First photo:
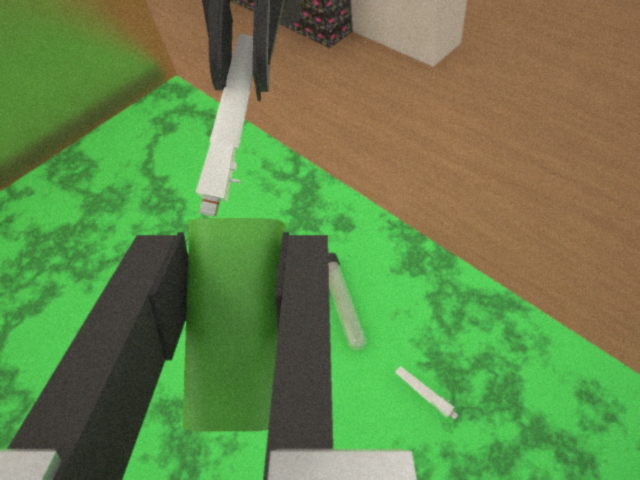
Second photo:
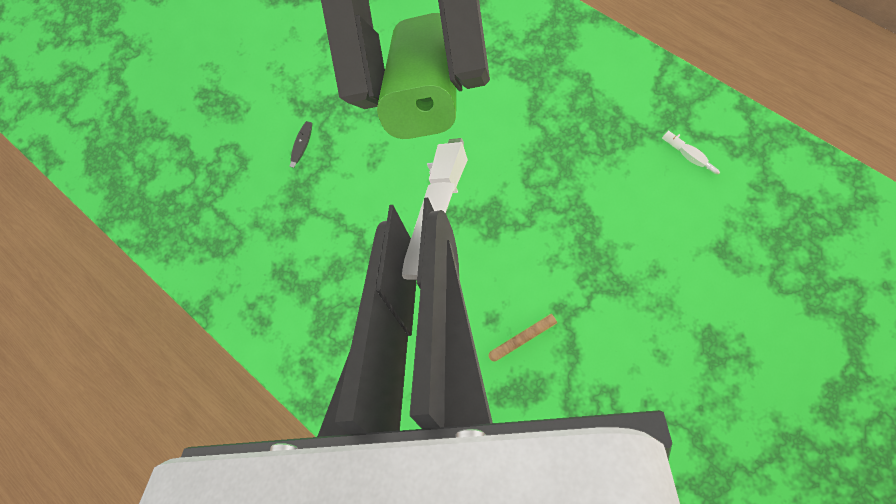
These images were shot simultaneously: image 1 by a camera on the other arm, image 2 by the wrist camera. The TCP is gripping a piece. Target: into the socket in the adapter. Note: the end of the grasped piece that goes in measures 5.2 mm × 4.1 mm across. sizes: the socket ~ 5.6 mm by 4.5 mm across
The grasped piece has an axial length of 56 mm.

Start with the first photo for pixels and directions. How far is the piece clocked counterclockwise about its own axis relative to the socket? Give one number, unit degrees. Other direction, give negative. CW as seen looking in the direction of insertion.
3
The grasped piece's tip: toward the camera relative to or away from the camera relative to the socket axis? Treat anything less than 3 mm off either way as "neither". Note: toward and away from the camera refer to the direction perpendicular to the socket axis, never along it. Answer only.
away
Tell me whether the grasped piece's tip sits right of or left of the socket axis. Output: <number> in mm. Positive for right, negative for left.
-4.3
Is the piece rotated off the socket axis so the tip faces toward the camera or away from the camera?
away
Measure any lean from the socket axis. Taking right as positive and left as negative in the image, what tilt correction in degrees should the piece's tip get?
11°
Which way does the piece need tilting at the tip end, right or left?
Right
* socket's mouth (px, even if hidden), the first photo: [223, 221]
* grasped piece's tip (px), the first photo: [207, 215]
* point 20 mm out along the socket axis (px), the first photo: [225, 148]
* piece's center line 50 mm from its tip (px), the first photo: [244, 56]
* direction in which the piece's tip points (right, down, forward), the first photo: [-0.20, 0.97, -0.10]
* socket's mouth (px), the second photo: [424, 103]
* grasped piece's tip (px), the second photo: [456, 141]
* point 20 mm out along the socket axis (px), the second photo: [421, 142]
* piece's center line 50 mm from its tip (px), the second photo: [417, 257]
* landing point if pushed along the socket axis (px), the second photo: [456, 134]
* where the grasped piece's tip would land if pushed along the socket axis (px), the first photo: [207, 228]
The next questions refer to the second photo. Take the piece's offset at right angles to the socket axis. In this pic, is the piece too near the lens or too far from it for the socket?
Too far
